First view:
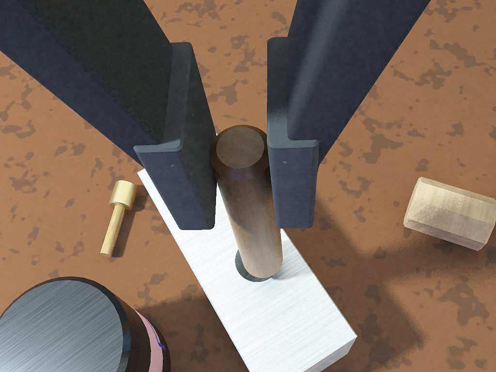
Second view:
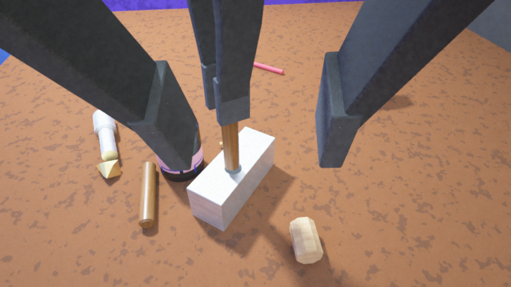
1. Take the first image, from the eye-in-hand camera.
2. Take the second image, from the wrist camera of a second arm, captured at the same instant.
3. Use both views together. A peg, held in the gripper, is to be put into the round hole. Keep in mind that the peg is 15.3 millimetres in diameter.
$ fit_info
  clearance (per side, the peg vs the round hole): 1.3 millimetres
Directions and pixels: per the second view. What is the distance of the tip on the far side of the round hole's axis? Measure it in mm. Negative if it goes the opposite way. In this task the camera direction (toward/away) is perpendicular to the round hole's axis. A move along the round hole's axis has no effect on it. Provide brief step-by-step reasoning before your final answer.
The second view: tip at [232, 166], round hole at [233, 167]
The first view: tip at [263, 259], round hole at [257, 259]
Let g be the gap along the axis, d the offset away from the second view's camera, and s the offset to the right in the second view
s ≈ -0.9 mm
In the second view it looks 1.8 mm out along the axis: 0.68 g + 0.73 d = 1.8
In the first view it looks 2.1 mm across the axis (right is positive): -0.81 d + 0.59 s = 2.1
Solving: g = 6.1 mm, d = -3.2 mm
Answer: -3.2
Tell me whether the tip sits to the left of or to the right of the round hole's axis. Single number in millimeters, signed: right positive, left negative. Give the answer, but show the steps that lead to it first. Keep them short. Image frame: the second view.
Tip at [232, 166], round hole at [233, 167]
Gap along the axis ≈ 6.1 mm
Pushed straight in, it lands at [232, 170]
Its miss has a component of 0.9 px left
Scale that way ≈ 1.0 px/mm
Offset = 0.9 / 1.0 = 0.9 mm
Answer: -0.9
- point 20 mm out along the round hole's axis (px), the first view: [253, 242]
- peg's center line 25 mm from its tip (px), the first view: [258, 236]
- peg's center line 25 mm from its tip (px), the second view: [231, 147]
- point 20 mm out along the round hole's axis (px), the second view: [232, 153]
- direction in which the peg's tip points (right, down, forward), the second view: [-0.01, 0.74, 0.67]
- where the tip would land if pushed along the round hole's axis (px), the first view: [264, 264]
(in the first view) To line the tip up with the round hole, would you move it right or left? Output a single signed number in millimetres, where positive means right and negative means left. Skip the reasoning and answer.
-2.1
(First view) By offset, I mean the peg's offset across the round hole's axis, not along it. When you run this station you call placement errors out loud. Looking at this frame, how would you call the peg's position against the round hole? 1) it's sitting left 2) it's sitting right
2
